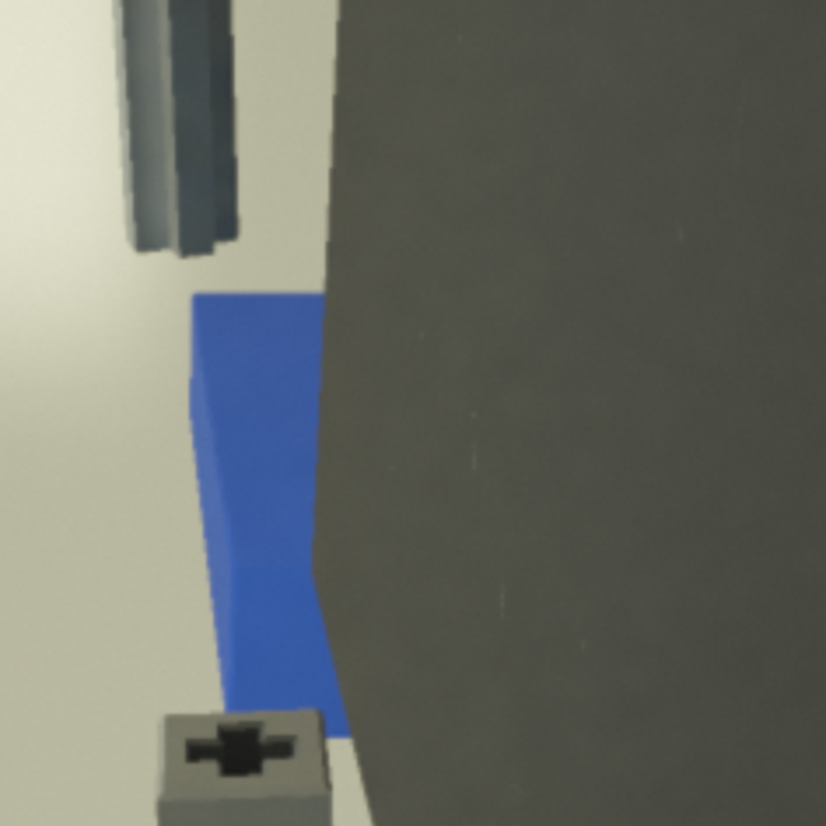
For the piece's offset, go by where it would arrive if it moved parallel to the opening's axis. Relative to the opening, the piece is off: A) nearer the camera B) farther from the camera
B

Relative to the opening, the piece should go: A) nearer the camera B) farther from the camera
A

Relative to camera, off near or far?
Far

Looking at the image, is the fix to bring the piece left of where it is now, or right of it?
The fix is to bring it right.
